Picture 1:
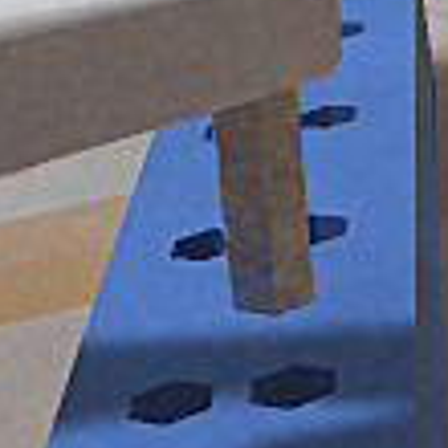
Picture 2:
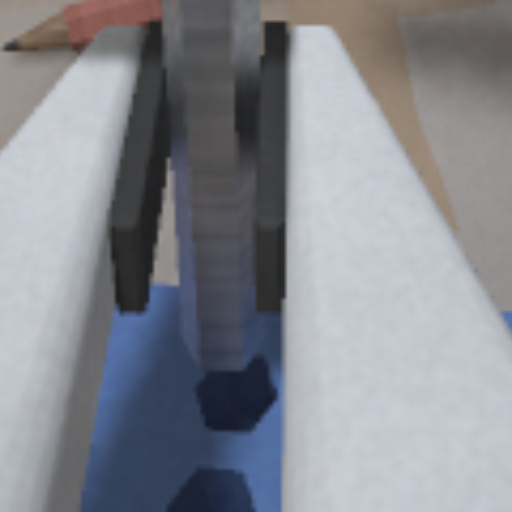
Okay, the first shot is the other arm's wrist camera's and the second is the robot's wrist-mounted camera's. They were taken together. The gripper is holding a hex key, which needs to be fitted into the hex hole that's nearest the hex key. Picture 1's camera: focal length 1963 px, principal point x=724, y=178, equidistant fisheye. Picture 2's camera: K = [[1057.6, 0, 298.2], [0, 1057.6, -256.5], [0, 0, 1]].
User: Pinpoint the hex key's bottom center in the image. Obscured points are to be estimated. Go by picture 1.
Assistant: x=272, y=296

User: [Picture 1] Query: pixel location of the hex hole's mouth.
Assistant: x=292, y=386

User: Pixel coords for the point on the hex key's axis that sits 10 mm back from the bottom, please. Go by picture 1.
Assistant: x=261, y=181

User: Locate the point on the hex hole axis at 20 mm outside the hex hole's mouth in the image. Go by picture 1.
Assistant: x=247, y=153

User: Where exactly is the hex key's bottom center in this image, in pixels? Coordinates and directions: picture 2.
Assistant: x=224, y=340

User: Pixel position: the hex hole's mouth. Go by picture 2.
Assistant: x=236, y=392

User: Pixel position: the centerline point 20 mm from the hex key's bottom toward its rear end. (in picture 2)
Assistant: x=217, y=169

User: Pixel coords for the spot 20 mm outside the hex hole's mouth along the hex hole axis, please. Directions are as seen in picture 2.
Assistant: x=205, y=249

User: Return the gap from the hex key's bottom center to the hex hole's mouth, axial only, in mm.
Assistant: 8

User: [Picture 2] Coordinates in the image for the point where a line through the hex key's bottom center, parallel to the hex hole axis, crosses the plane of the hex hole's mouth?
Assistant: x=235, y=394

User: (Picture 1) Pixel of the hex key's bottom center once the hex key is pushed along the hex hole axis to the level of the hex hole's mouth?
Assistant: x=290, y=387

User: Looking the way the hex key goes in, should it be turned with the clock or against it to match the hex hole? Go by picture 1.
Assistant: With it

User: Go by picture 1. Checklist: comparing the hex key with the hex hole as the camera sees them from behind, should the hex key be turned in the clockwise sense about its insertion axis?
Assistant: Yes

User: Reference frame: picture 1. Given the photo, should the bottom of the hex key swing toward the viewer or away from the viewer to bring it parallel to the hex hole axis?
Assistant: toward
